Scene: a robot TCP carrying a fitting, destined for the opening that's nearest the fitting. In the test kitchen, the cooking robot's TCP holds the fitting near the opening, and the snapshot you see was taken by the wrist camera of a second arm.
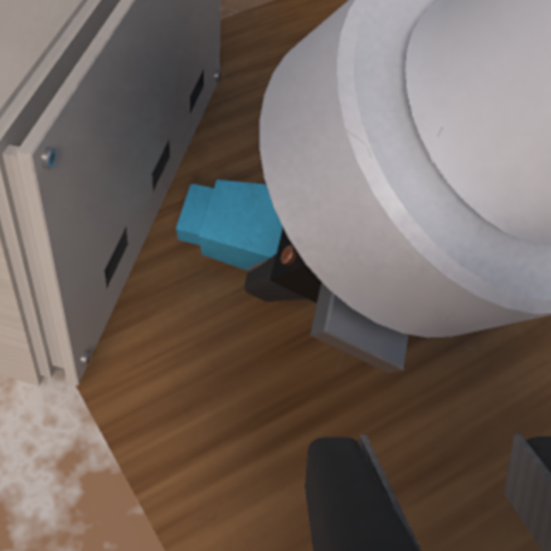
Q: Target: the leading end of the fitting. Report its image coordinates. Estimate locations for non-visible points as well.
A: (184, 211)
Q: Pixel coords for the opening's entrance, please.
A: (161, 165)
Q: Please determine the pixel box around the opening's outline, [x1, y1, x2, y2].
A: [151, 138, 170, 192]
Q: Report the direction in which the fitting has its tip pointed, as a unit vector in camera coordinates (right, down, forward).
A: [-0.94, -0.20, 0.28]
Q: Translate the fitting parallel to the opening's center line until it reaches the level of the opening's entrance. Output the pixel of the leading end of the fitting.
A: (150, 204)
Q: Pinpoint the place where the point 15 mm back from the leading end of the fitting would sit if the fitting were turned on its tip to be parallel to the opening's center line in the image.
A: (230, 221)
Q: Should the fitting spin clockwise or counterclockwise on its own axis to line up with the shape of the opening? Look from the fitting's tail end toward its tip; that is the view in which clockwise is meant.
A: Clockwise
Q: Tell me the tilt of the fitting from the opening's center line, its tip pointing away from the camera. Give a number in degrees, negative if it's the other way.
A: -0.7
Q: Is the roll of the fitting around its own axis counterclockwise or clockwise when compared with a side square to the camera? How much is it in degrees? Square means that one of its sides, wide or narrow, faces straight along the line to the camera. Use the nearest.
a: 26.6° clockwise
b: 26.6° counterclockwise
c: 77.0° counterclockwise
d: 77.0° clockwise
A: a
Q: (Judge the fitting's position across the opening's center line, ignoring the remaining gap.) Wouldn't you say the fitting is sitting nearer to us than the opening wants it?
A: Yes
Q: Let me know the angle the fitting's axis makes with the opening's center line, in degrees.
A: 0.8
